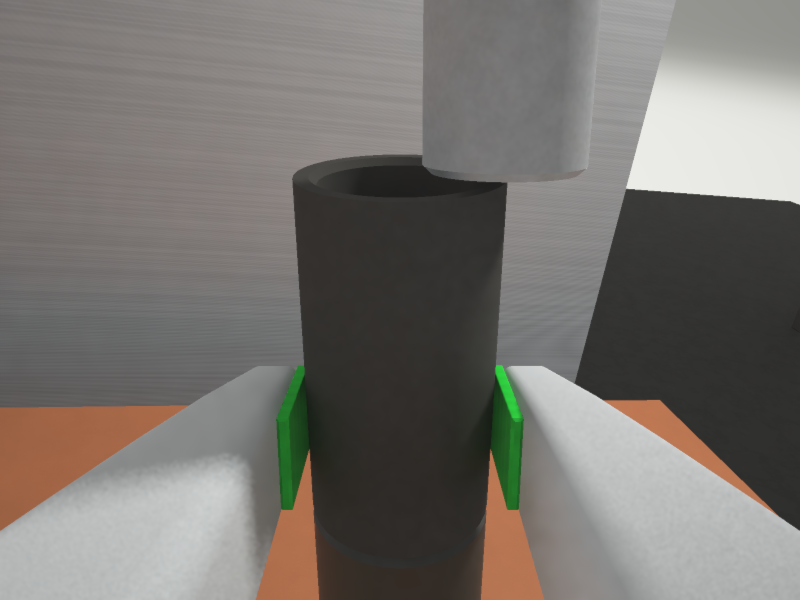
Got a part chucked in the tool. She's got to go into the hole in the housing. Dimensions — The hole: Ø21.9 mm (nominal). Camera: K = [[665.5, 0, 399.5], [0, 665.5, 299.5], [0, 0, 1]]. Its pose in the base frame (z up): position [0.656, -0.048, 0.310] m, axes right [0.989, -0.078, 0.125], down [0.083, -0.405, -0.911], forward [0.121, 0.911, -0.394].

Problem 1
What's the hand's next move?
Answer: Tilt the part's rear end 5° closer to the camera, pivoting on its tip. Move the part 13.2 mm left and 2.2 mm farther from the camera. Then push it straight in.
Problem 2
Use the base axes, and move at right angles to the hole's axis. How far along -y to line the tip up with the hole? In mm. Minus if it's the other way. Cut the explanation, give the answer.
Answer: -4.2
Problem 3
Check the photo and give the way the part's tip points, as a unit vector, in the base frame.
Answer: [0.12, -0.11, -0.99]
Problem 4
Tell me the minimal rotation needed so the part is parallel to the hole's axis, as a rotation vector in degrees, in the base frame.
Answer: [5, 0, 1]
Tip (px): (503, 172)
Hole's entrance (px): (399, 174)
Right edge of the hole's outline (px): (483, 176)
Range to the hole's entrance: 8.9 cm
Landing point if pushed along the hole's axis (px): (502, 180)
